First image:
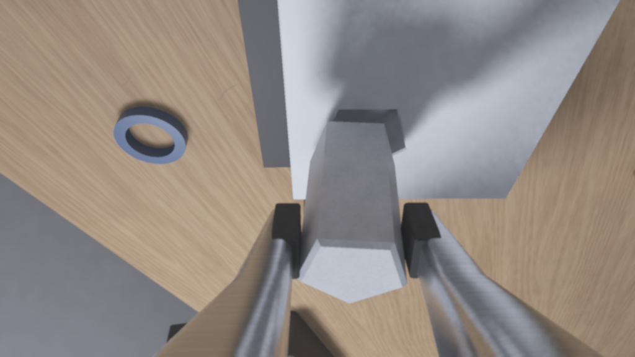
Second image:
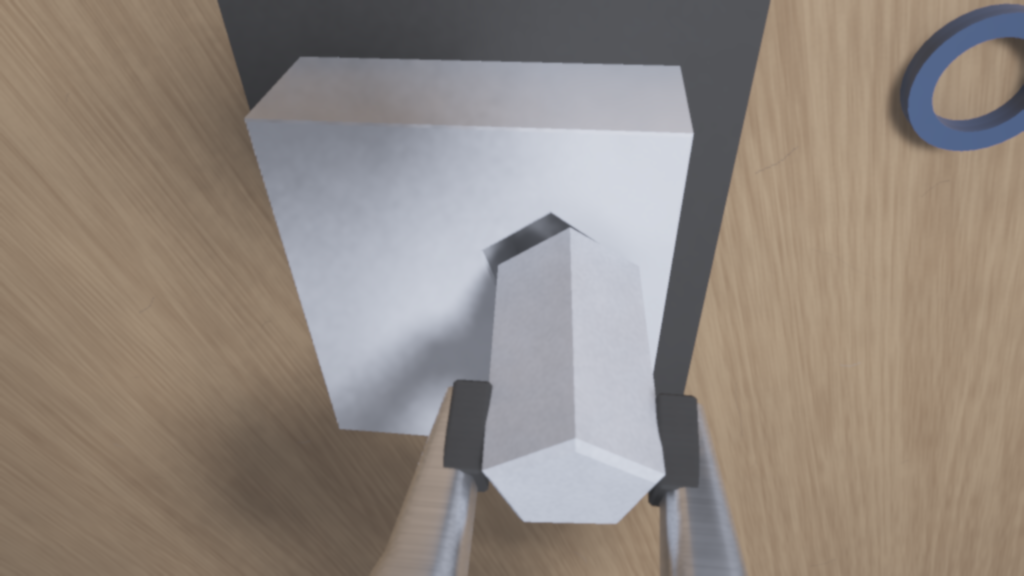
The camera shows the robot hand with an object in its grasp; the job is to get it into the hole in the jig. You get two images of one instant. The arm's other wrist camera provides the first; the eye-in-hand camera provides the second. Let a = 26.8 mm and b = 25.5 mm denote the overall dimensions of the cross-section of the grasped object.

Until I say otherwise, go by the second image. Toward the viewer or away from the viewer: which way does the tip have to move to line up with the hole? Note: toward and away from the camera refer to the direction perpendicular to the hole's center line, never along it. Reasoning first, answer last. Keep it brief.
The second image: tip at [567, 277], hole at [549, 272]
The first image: tip at [353, 150], hole at [364, 138]
Let g be the gap along the axis, d the offset away from the second image's camera, and s the offset to the right in the second image
s ≈ 3.7 mm
In the second image it looks 0.4 mm out along the axis: 0.63 g + 0.78 d - 0.02 s = 0.4
In the first image it looks 3.1 mm out along the axis: 0.71 g - 0.69 d - 0.15 s = 3.1
Solving: g = 3.2 mm, d = -2.0 mm
So: away

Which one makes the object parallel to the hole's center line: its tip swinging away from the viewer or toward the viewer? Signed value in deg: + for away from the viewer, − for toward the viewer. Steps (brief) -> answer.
Tip at [567, 277]
30 mm back along its center line: [570, 406]
If it were straight, that would be at [558, 393]
The difference has a component of 13.1 px away from the viewer
At about 3.97 px/mm, that's 13.1 / 3.97 = 3.3 mm
Its tail end leans asin(3.3 / 30) = 6° that way, so its tip points toward the viewer
So: 6

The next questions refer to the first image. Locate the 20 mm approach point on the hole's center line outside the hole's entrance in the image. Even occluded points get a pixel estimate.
[370, 188]

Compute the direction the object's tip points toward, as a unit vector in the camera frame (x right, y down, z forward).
[0.06, -0.69, 0.72]

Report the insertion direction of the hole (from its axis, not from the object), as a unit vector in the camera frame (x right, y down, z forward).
[-0.01, -0.77, 0.64]

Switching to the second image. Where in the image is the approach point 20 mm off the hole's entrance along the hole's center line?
[541, 342]

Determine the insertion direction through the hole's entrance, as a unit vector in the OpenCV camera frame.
[0.10, -0.65, 0.75]

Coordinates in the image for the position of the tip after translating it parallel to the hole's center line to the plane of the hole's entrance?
[568, 267]

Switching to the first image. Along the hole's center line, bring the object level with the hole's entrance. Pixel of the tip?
[352, 142]
